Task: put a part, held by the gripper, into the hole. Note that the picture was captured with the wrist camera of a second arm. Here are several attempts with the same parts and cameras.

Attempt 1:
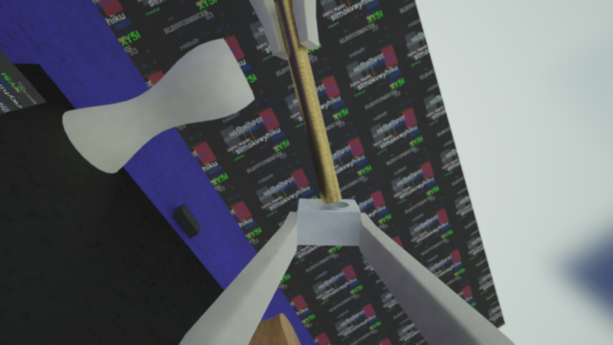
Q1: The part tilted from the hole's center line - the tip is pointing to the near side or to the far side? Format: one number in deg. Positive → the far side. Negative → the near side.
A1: -4

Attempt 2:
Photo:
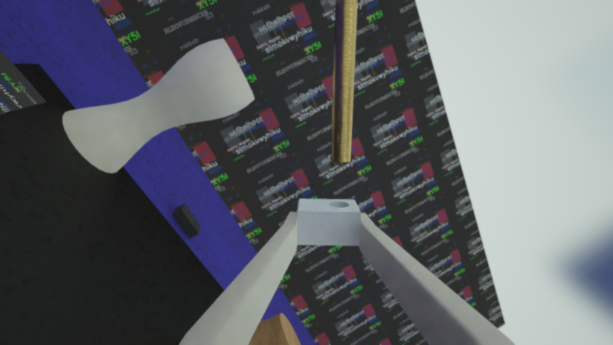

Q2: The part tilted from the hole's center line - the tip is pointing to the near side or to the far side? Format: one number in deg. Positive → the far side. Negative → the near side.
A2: 0

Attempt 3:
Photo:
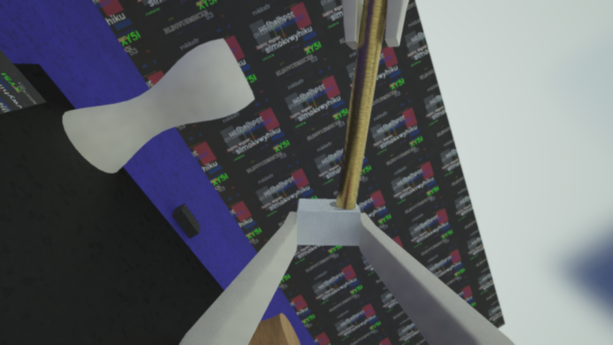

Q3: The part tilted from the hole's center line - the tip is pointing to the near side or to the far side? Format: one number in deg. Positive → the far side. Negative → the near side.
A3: +7

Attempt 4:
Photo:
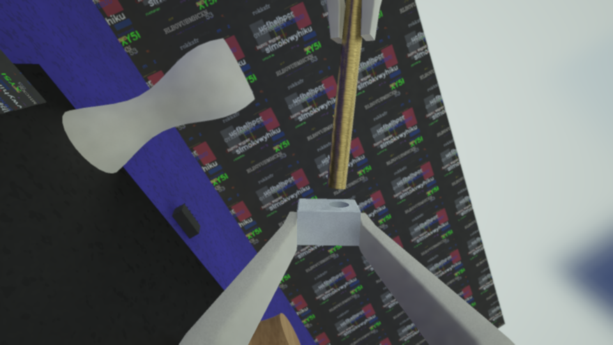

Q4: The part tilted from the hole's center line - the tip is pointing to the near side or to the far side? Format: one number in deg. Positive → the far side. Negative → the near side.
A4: -7

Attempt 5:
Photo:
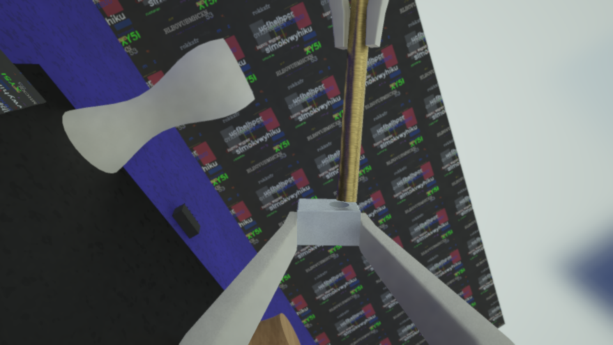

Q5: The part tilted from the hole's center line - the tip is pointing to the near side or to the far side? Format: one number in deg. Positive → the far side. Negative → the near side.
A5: -10

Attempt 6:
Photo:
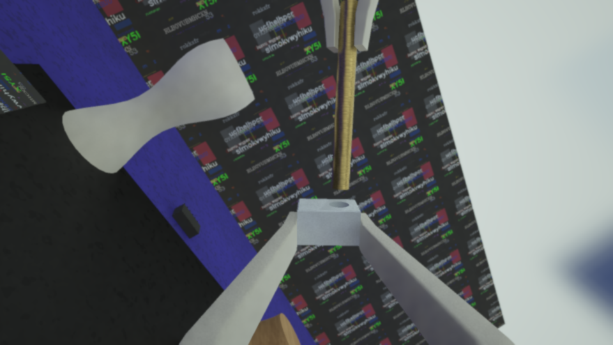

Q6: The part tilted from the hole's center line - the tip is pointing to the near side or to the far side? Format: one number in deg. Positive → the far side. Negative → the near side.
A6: -5

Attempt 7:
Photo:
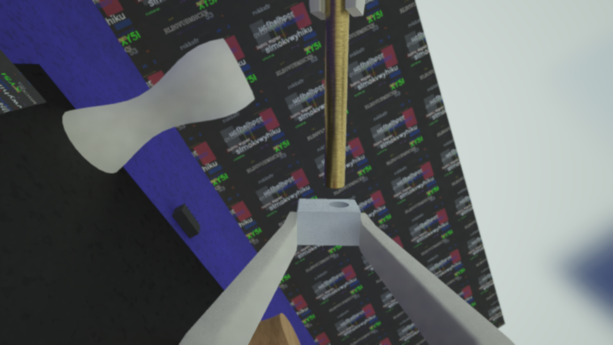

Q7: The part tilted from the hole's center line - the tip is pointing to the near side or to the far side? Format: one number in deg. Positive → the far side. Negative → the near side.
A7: +5

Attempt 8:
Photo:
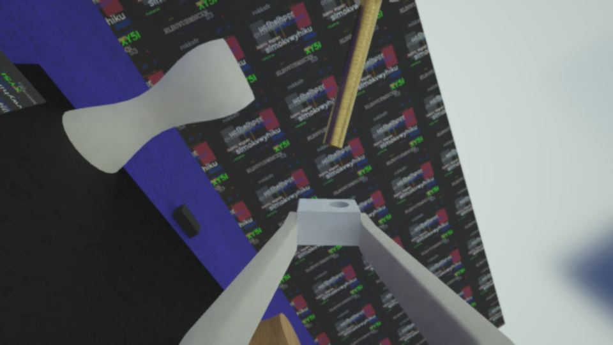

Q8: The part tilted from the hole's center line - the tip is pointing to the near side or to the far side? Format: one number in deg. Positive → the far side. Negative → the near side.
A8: -11
